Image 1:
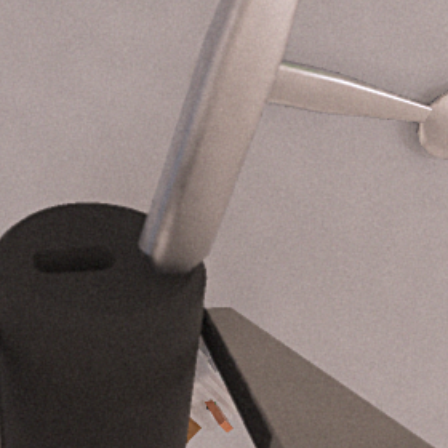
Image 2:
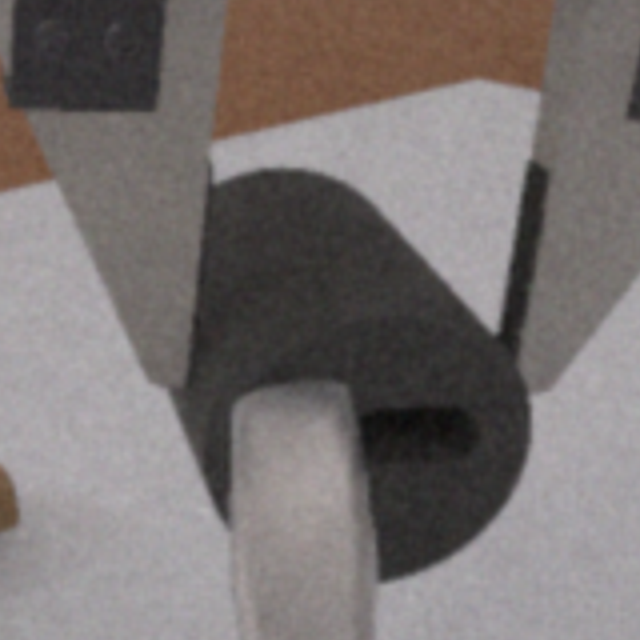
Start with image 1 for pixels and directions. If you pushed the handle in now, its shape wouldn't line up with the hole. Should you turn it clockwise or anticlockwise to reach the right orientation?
Turn it clockwise.
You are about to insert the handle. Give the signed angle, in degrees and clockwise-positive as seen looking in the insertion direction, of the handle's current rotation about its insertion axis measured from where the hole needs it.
-14°
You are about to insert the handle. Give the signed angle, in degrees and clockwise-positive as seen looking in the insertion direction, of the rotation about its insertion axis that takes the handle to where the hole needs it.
+14°
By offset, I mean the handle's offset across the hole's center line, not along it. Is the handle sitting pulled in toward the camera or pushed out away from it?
Pulled in toward the camera, 1.3 mm.
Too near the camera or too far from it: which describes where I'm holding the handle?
Too near the camera.
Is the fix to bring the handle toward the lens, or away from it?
Away from the lens, 1.3 mm.
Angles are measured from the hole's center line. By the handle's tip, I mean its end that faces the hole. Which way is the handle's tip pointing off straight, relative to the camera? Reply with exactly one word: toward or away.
toward
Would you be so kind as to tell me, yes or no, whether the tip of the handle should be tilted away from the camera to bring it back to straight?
Yes
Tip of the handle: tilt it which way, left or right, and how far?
12° to the right
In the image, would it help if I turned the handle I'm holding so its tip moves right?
Yes
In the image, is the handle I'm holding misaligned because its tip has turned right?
No
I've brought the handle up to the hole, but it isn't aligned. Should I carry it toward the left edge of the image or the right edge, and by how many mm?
The left edge, 16.2 mm
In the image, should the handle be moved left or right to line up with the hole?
Left
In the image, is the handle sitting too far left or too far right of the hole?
Right
